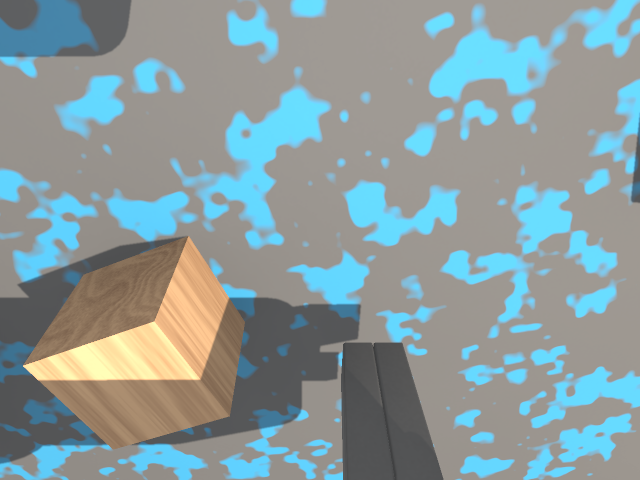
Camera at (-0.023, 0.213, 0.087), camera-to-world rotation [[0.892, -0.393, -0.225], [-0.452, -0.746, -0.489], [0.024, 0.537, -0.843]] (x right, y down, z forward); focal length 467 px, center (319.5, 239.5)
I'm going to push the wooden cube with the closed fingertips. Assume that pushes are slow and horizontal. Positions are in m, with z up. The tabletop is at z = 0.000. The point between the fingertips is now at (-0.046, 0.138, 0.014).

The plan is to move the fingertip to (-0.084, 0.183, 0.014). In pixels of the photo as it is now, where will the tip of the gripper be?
(96, 278)

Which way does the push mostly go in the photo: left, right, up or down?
left

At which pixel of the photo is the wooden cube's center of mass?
(151, 340)

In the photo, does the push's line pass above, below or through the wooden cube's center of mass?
Above it

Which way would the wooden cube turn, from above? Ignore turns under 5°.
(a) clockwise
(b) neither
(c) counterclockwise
c
